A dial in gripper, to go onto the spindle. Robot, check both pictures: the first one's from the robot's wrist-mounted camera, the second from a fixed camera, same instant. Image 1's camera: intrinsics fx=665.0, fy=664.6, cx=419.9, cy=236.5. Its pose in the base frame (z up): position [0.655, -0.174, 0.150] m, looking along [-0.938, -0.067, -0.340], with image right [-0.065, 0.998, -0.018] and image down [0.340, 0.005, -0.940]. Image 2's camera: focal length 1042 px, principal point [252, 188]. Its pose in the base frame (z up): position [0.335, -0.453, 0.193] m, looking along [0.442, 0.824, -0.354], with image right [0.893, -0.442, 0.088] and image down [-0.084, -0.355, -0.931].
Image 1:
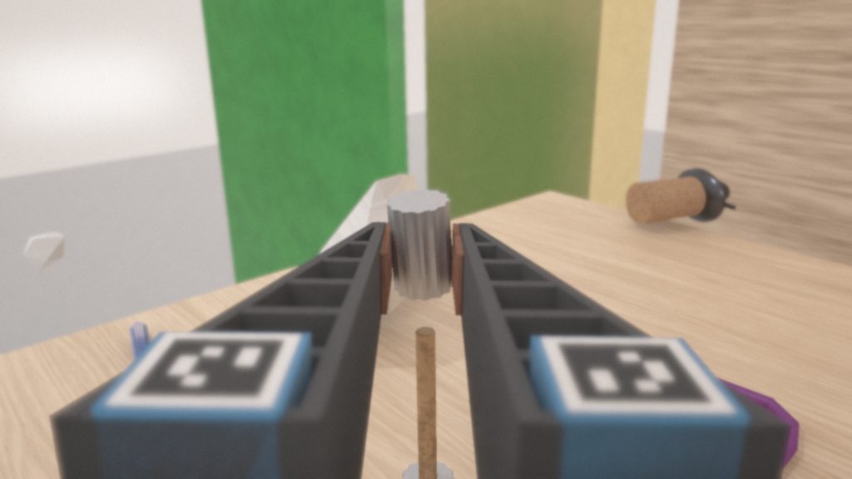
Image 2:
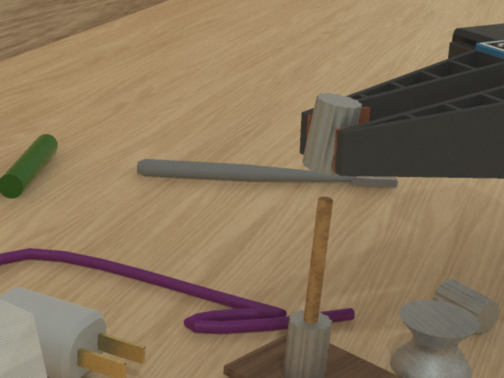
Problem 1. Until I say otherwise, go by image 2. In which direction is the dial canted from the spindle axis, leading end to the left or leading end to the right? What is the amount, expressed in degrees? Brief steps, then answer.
Leading end at [324, 167]
20 mm back along its center line: [337, 108]
If it were straight, that would be at [331, 107]
The difference has a component of 6.3 px to the right
At about 3.17 px/mm, that's 6.3 / 3.17 = 2.0 mm
Its back end leans asin(2.0 / 20) = 6° that way, so its leading end points to the left
So: left, 6°

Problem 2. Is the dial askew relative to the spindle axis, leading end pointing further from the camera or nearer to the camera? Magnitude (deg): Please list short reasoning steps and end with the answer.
If it were straight, the dial would be seen about 71° from end-on
It's seen about 72° from end-on
Its back end leans 72 - 71 = 1° further from the camera, so its leading end points nearer to the camera
So: nearer, 1°

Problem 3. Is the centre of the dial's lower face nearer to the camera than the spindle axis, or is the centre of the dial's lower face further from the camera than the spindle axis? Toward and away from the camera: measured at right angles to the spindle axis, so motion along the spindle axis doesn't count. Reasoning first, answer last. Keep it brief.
Image 2: leading end at [324, 167], spindle at [325, 198]
Image 1: leading end at [424, 285], spindle at [425, 330]
Let g be the gap along the axis, d the offset away from image 2's camera, and s the offset to the right in image 2
s ≈ -1.6 mm
In image 2 it looks 10.1 mm out along the axis: 0.93 g + 0.36 d = 10.1
In image 1 it looks -0.1 mm across the axis (right is positive): 0.81 d - 0.59 s = -0.1
Solving: g = 11.4 mm, d = -1.3 mm
So: nearer

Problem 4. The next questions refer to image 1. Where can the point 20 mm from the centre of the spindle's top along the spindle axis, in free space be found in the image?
[424, 256]

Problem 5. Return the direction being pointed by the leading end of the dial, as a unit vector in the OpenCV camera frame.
[0.07, 0.91, 0.42]

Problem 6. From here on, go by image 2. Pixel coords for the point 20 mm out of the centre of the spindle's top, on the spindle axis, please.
[332, 141]

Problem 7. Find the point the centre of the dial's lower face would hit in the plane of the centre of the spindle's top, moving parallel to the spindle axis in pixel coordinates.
[320, 199]

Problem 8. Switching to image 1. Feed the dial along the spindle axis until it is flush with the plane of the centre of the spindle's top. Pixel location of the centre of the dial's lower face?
[424, 326]
